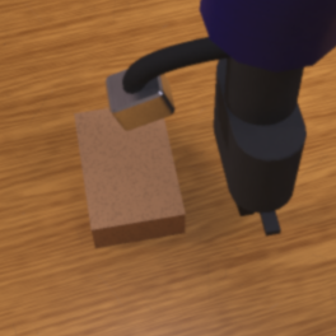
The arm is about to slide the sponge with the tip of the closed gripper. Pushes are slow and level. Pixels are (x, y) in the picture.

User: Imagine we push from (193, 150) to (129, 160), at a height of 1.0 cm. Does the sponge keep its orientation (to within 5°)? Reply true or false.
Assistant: false
